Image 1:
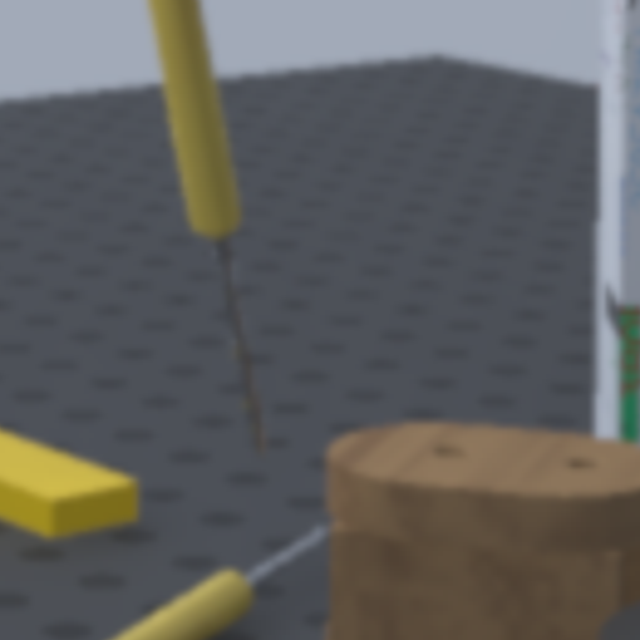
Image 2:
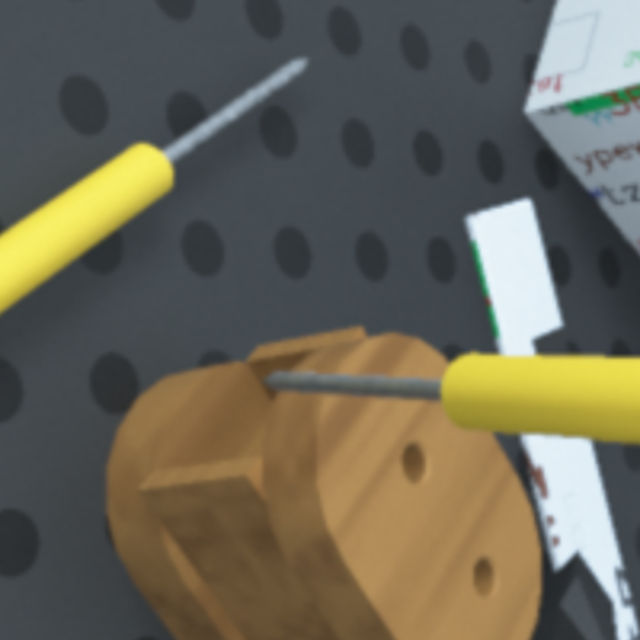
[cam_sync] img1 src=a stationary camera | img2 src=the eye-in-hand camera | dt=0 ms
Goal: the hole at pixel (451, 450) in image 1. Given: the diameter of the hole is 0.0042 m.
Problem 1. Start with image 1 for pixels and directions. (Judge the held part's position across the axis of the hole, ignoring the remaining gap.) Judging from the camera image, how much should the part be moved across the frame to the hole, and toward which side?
23.8 mm toward the right
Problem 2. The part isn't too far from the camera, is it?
No, it isn't.
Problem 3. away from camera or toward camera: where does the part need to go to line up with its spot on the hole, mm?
away from camera, 5.8 mm
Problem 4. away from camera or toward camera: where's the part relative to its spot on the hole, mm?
toward camera, 5.8 mm
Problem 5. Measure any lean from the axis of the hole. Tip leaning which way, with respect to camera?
Away from the camera.
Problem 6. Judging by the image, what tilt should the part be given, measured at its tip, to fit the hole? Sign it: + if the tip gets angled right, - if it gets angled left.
-9.2°
